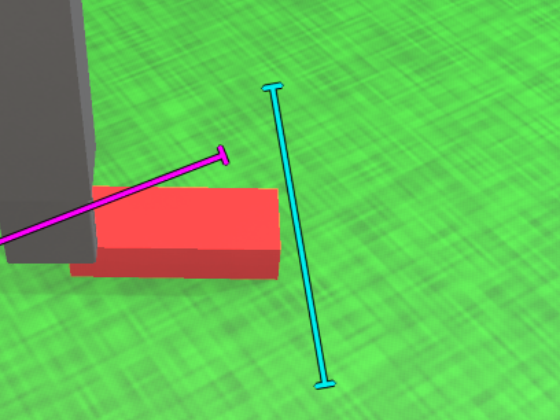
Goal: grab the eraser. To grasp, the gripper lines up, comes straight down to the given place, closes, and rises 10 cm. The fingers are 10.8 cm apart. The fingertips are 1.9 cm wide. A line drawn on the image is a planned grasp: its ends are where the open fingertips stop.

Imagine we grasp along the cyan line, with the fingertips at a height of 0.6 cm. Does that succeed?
Yes
